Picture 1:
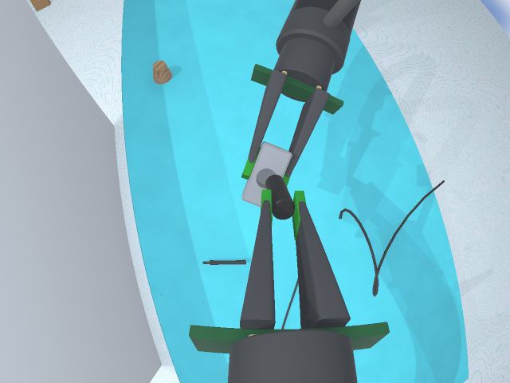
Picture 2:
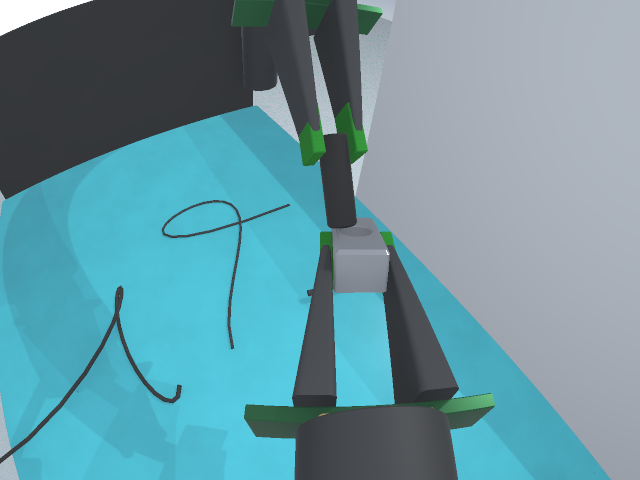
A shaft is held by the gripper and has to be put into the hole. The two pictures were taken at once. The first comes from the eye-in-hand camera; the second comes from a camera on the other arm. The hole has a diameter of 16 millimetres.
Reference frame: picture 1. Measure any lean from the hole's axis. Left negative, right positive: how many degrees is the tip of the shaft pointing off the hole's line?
-3°
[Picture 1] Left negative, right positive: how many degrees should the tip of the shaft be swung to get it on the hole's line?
3°
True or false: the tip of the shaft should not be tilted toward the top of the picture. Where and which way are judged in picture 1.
True
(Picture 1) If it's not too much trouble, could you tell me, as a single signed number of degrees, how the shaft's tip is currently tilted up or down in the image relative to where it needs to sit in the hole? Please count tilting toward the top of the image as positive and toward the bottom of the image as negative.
+10°
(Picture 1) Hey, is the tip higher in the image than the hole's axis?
No
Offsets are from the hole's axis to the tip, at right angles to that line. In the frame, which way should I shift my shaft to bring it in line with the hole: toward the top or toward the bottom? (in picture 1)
top
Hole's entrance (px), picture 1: (266, 178)
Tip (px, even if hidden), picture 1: (274, 183)
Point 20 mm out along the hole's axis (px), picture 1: (267, 184)
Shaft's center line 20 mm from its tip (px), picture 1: (278, 193)
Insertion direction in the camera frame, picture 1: [0.00, -0.24, 0.97]
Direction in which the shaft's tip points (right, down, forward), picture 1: [-0.06, -0.41, 0.91]
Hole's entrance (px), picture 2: (356, 230)
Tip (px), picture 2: (342, 225)
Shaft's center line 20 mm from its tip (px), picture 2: (338, 186)
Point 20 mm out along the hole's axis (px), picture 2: (357, 192)
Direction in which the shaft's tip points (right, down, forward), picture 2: [0.12, 0.97, 0.22]
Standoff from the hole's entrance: 2.6 mm
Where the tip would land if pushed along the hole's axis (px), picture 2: (342, 230)
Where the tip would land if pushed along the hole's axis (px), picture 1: (274, 182)
